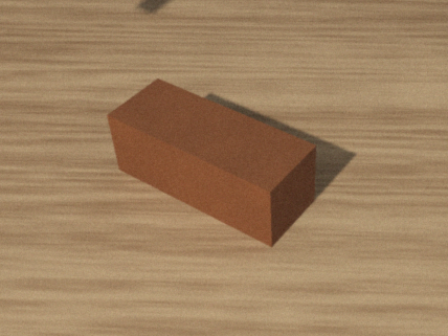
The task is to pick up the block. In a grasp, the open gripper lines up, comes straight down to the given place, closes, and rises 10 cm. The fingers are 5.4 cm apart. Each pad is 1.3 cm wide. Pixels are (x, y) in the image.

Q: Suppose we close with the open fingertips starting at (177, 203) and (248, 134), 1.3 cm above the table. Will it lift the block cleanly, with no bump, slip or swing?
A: Yes
